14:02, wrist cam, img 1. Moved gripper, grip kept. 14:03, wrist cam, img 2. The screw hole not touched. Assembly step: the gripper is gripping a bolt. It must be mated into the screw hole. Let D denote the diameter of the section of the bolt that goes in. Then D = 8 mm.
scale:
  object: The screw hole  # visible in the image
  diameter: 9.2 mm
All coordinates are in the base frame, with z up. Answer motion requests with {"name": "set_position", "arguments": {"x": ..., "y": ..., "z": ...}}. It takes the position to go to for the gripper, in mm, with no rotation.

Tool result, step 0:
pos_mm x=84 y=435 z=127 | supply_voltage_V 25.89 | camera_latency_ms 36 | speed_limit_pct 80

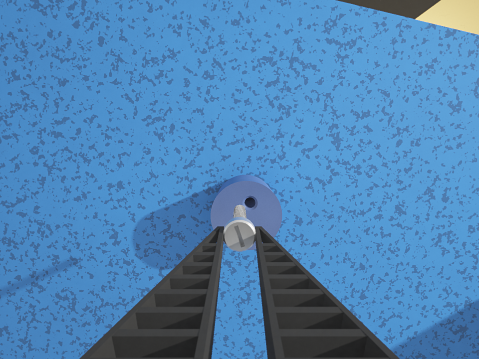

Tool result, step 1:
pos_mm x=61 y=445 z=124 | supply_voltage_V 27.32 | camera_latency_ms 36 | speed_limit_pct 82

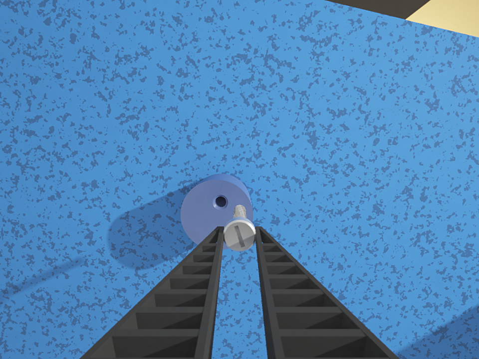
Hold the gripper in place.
{"name": "set_position", "arguments": {"x": 61, "y": 445, "z": 124}}
